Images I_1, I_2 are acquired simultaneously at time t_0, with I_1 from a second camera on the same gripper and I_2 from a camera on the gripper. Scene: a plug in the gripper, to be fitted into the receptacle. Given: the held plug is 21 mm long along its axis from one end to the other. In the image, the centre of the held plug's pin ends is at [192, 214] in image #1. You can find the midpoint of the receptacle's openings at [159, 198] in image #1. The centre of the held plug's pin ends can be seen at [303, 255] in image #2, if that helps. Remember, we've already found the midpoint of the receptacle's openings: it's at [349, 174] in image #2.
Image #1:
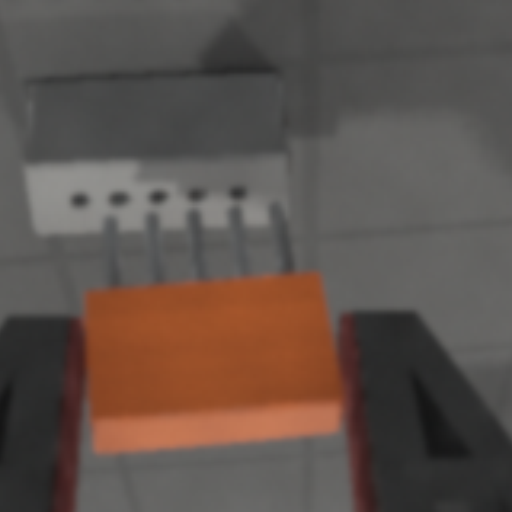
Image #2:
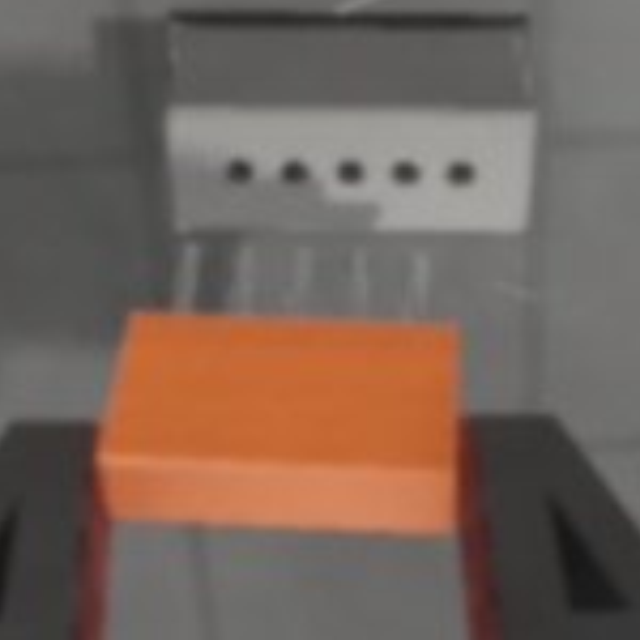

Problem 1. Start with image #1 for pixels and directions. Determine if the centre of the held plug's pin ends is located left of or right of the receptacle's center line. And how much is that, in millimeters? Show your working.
Leading end at [192, 214], receptacle at [159, 198]
Gap along the axis ≈ 4.7 mm
Pushed straight in, it lands at [190, 173]
Its miss has a component of 32.5 px right
Scale that way ≈ 11.39 px/mm
Offset = 32.5 / 11.39 = 2.9 mm
=> right, 2.9 mm
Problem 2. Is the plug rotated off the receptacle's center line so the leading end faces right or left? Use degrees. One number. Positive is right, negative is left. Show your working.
Leading end at [192, 214]
20 mm back along its center line: [216, 415]
If it were straight, that would be at [204, 416]
The difference has a component of 12.8 px right
At about 13.55 px/mm, that's 12.8 / 13.55 = 0.9 mm
Its rear end leans asin(0.9 / 20) = 3° that way, so its leading end points left
=> -3
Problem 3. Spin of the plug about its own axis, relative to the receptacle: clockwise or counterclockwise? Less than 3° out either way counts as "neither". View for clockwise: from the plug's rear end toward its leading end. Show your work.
Across its leading end, its midline runs from [102, 221] to [283, 206]
Matched to the receptacle, that would run from [102, 221] to [283, 206]
So it's rolled about 0°
=> neither
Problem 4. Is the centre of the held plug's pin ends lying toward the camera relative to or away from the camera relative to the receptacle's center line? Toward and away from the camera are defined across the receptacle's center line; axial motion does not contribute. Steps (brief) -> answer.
Image #1: leading end at [192, 214], receptacle at [159, 198]
Image #2: leading end at [303, 255], receptacle at [349, 174]
Let g be the gap along the axis, d the offset away from image #1's camera, and s the offset to the right in image #1
s ≈ 2.9 mm
In image #1 it looks 1.4 mm out along the axis: 0.74 g + 0.68 d - 0.01 s = 1.4
In image #2 it looks 5.0 mm out along the axis: 0.55 g - 0.83 d - 0.02 s = 5.0
Solving: g = 4.7 mm, d = -3.0 mm
=> toward
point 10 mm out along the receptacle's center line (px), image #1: [161, 286]
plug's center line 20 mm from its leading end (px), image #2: [278, 481]
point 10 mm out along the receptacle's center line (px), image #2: [350, 268]
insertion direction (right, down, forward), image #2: [0.02, -0.62, 0.79]
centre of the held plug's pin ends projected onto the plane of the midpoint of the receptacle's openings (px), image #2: [304, 212]
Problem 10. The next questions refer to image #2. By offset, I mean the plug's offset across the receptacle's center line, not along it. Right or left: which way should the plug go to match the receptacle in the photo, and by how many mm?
Right, 2.9 mm
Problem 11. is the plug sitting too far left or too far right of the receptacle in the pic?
too far left
